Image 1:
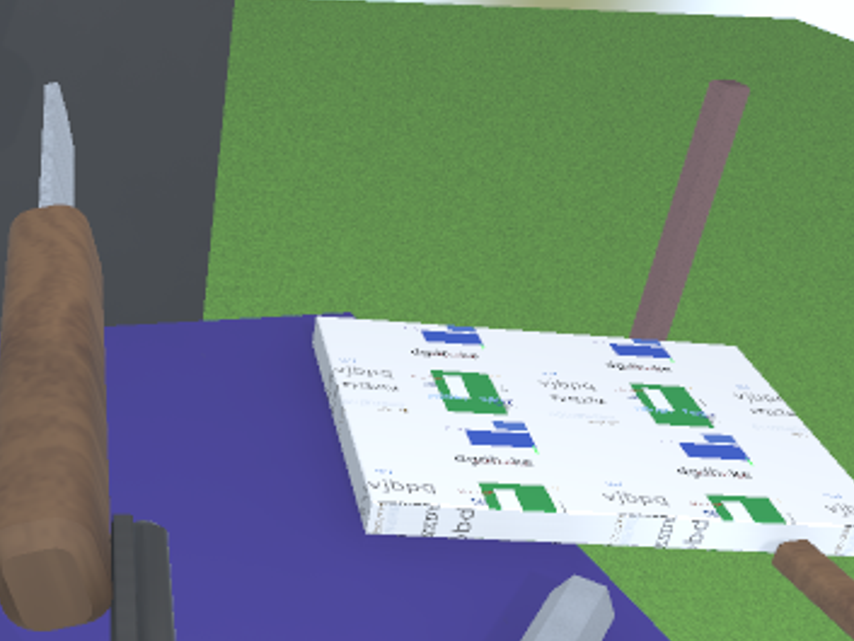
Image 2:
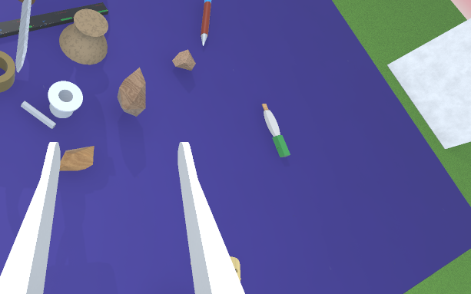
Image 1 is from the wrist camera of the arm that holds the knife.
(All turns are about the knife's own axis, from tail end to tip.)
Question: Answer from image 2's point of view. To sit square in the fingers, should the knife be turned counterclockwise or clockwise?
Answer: counterclockwise
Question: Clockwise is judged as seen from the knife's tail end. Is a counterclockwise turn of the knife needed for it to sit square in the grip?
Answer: no
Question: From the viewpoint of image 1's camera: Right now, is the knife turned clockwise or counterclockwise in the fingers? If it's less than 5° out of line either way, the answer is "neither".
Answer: counterclockwise
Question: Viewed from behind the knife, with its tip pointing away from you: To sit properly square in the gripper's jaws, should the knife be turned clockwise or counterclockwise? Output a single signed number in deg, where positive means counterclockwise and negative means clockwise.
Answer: -17
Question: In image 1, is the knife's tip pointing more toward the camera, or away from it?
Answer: away
